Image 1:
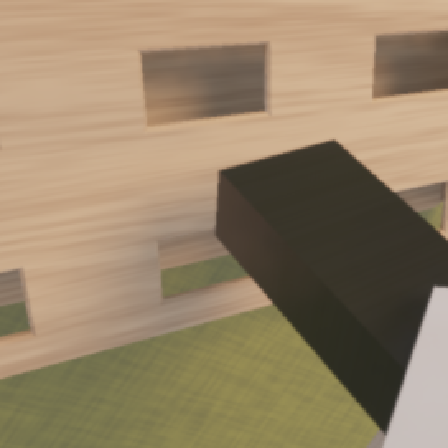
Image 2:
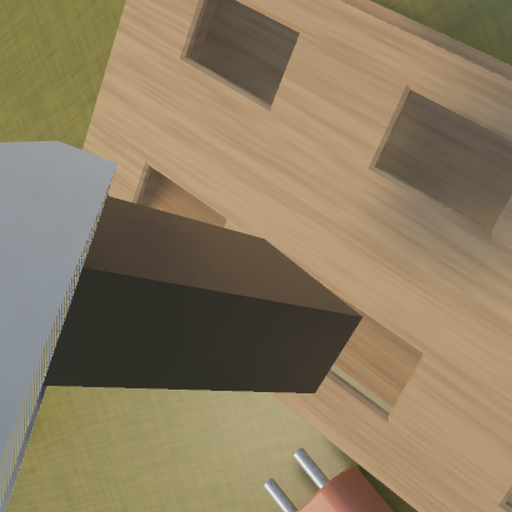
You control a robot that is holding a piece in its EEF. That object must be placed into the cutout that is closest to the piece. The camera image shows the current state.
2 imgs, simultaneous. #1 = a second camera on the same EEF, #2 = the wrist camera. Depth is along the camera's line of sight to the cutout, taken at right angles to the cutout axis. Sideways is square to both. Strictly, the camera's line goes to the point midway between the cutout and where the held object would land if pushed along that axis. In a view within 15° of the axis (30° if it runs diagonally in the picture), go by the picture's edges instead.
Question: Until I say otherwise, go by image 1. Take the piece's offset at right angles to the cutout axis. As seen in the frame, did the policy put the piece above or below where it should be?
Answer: Below

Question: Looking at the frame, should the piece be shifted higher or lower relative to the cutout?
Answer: Higher

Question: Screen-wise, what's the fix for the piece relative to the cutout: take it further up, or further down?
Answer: Take it further up on the screen.

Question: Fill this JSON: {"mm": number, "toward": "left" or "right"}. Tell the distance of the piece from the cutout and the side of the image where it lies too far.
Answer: {"mm": 4, "toward": "right"}

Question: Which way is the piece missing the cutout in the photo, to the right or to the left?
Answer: It's missing it to the right.

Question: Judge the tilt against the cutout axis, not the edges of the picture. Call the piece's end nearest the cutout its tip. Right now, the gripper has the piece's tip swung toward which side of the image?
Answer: Left

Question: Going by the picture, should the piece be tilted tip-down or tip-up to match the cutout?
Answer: tip-down

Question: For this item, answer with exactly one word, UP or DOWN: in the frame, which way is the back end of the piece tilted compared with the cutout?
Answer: DOWN

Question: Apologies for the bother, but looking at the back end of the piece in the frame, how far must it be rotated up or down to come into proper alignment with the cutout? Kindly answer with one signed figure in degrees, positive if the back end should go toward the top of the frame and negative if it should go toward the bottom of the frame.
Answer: +14°
